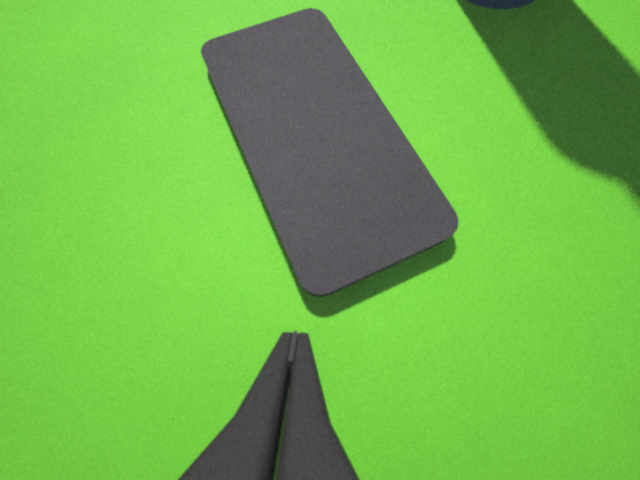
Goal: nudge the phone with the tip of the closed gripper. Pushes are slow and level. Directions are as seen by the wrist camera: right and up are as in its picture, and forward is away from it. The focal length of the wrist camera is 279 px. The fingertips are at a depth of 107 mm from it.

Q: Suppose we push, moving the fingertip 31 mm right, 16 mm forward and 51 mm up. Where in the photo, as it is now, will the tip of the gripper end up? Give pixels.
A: [368, 215]

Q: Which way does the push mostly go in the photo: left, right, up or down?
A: up

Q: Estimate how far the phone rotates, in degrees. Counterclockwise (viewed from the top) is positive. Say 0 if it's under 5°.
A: 15
